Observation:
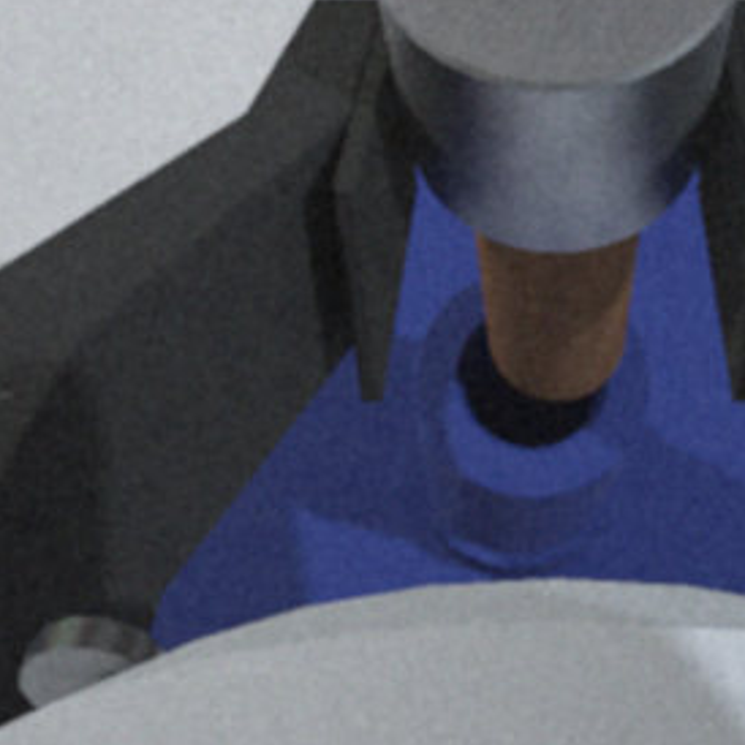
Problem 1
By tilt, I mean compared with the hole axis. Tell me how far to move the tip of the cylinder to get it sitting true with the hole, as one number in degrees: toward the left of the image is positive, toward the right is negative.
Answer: 4°
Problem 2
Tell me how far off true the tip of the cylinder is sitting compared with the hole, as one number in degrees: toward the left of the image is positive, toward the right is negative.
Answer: -4°
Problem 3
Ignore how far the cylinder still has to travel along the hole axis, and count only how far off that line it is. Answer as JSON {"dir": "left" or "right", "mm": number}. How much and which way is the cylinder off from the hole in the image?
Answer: {"dir": "right", "mm": 2}
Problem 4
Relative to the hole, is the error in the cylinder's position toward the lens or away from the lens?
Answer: Away from the lens
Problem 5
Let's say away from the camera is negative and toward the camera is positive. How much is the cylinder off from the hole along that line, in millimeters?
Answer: -6 mm
